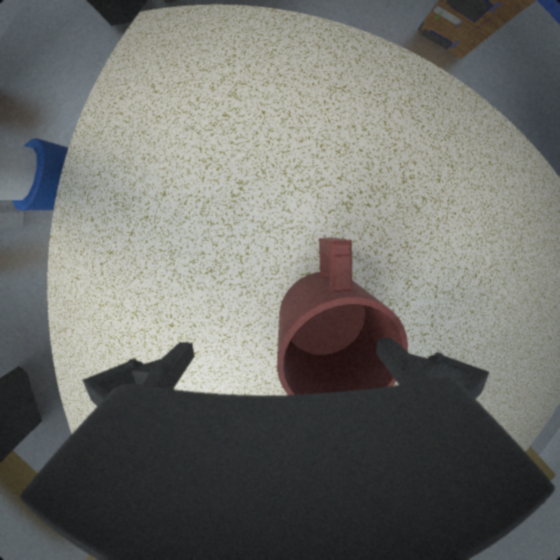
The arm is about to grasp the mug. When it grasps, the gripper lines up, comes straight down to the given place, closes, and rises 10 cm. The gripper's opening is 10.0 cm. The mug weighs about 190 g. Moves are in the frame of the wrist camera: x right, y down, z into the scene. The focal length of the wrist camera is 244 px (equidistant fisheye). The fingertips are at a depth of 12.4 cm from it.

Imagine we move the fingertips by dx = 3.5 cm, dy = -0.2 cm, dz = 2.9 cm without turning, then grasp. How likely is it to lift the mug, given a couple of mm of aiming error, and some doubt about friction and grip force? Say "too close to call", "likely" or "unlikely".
likely

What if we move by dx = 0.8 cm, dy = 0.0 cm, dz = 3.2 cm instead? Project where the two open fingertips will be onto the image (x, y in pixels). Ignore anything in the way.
(221, 337) and (370, 333)

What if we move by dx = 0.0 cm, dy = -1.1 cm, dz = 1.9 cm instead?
(203, 323) and (366, 320)

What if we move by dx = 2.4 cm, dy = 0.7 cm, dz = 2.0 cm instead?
(242, 353) and (398, 345)

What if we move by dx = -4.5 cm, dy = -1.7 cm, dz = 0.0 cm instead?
(124, 315) and (294, 317)
